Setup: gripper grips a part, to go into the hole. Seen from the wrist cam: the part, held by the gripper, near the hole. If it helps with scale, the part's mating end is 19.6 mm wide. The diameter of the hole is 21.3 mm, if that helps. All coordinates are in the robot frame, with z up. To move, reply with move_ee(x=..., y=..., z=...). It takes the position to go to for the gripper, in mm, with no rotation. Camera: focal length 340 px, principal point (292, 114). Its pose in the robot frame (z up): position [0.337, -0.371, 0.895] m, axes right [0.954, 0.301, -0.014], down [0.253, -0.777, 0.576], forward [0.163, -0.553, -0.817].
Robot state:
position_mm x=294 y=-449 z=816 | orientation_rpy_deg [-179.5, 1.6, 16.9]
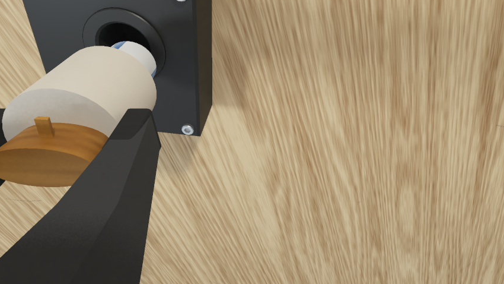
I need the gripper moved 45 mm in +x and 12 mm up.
move_ee(x=339, y=-449, z=828)
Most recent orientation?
[-179.5, 1.6, 16.9]
